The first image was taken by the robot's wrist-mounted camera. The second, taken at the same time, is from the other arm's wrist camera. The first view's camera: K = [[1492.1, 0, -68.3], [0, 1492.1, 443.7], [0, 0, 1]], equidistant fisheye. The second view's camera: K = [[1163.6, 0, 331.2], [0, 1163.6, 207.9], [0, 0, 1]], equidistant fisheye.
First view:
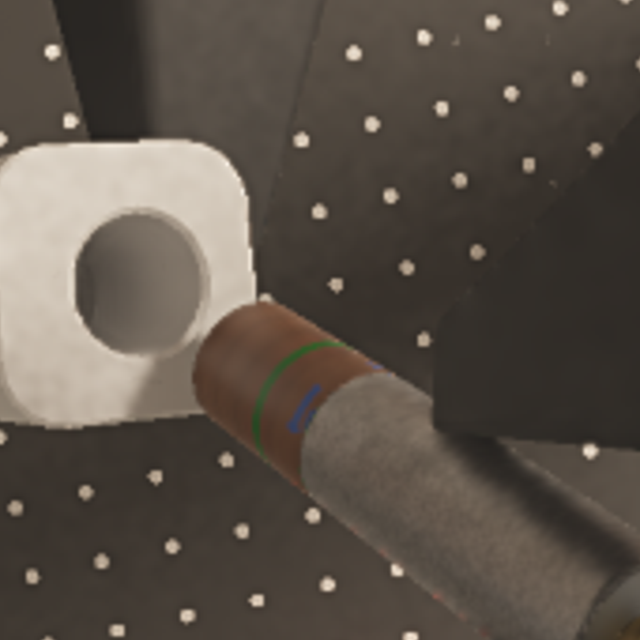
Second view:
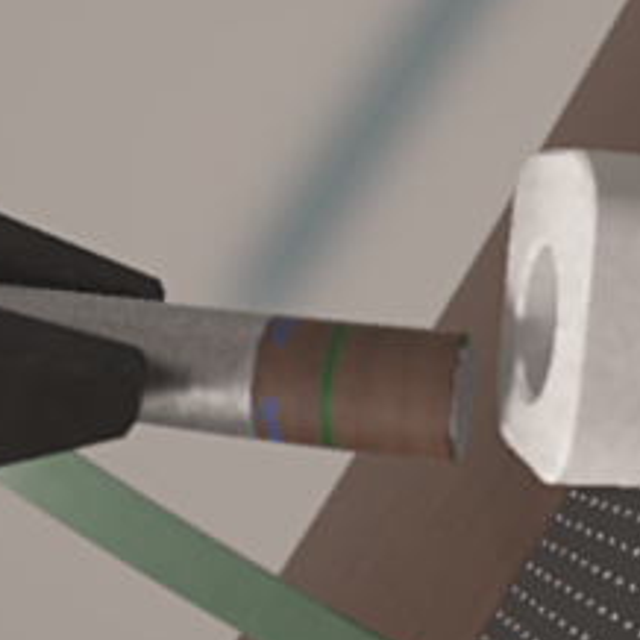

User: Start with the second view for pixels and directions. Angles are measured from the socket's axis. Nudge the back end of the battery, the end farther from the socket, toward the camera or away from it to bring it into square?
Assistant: Toward the camera
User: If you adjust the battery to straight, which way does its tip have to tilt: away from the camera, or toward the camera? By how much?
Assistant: Away from the camera, 20 degrees
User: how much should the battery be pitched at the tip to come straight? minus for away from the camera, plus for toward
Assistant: -20°
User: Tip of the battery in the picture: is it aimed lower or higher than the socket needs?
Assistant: lower
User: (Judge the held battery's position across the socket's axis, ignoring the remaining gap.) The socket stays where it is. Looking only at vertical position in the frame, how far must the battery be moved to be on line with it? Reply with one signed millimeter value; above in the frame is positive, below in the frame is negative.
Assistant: +6 mm
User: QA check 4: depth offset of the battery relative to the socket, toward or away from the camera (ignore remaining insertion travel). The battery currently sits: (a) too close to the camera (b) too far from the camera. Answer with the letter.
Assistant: b
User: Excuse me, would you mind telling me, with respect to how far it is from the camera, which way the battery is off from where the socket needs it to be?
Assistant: Too far from the camera
